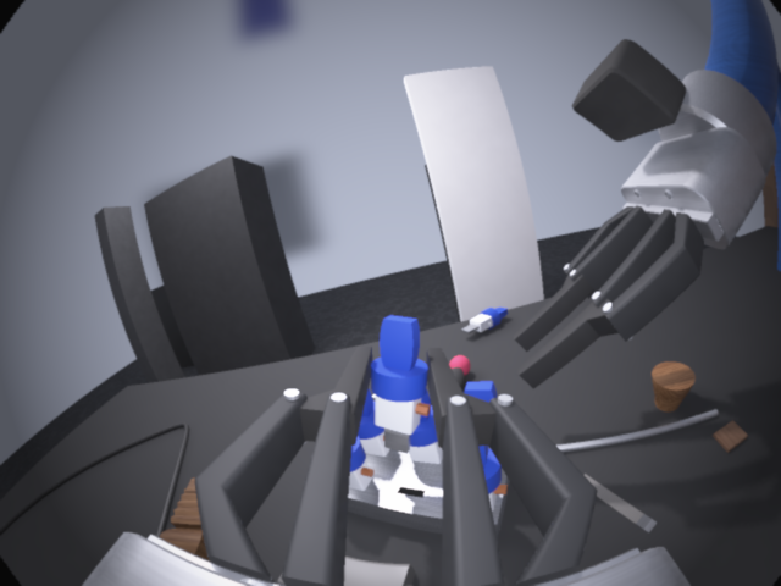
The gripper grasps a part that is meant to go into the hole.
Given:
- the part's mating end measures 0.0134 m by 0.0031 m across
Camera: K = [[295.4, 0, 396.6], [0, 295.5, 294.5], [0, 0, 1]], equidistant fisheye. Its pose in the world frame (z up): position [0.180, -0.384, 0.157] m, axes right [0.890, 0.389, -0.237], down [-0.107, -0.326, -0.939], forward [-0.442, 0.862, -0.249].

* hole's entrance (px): (411, 491)
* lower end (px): (397, 449)
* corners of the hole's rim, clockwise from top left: (400, 486), (425, 490), (422, 497), (396, 493)
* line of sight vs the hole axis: 38°
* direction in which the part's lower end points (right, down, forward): [-0.02, 0.98, 0.18]
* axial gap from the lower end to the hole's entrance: 26 mm
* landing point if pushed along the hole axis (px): (408, 479)
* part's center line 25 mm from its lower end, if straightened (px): (384, 413)
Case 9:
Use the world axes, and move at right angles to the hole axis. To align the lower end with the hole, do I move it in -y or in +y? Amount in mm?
9 mm -y
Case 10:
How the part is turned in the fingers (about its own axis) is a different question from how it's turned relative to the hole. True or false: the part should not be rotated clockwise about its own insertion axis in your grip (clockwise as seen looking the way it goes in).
True
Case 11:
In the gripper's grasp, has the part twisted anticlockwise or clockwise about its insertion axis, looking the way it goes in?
Clockwise
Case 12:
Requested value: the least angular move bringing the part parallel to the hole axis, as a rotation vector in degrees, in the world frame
[10, -12, 0]
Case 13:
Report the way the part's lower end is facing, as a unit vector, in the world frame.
[-0.20, -0.17, -0.96]
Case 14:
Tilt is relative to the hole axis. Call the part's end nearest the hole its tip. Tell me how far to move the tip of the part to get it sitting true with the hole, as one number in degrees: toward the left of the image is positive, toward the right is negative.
-15°
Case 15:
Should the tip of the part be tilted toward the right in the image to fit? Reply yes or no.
yes
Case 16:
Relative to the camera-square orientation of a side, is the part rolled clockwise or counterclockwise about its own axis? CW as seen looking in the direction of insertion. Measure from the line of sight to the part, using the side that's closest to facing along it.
clockwise
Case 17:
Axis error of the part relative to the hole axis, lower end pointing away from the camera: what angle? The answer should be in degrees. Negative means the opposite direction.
-1
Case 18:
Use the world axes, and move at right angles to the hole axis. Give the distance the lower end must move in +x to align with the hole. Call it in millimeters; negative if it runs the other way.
5
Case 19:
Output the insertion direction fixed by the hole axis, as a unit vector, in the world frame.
[0.00, 0.00, -1.00]
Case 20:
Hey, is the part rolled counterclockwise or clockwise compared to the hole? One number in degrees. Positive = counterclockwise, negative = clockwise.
-1
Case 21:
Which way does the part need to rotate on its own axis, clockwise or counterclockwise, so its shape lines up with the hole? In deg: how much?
1° counterclockwise
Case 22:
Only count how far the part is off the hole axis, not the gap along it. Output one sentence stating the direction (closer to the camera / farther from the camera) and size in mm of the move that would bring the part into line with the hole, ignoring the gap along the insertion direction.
Move it 10 mm closer to the camera.
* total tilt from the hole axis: 16°
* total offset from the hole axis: 10 mm
